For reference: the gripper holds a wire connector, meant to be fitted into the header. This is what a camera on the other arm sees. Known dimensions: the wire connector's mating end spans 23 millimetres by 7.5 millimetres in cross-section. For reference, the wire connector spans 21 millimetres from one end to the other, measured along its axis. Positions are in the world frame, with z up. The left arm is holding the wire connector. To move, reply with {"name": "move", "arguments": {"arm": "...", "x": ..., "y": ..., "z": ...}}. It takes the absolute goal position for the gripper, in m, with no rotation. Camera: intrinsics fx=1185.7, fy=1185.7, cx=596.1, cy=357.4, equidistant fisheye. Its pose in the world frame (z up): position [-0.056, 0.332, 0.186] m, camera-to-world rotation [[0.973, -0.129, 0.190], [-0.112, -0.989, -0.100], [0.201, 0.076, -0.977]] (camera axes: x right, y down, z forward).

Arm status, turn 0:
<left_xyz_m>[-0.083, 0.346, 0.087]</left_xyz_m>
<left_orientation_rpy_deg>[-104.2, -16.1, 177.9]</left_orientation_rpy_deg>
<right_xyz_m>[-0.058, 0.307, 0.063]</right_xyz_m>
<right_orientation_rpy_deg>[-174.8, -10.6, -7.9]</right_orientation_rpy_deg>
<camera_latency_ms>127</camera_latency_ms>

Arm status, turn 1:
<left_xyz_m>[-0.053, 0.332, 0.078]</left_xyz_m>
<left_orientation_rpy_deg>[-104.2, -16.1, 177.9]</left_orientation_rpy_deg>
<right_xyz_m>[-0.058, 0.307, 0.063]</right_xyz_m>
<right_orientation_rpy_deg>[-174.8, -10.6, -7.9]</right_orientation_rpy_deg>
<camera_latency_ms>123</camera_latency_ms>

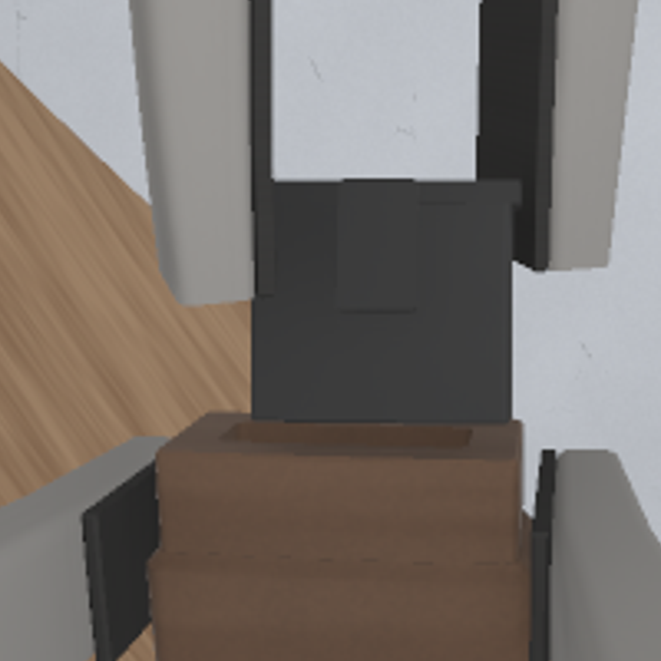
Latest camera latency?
123 ms

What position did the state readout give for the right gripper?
[-0.058, 0.307, 0.063]
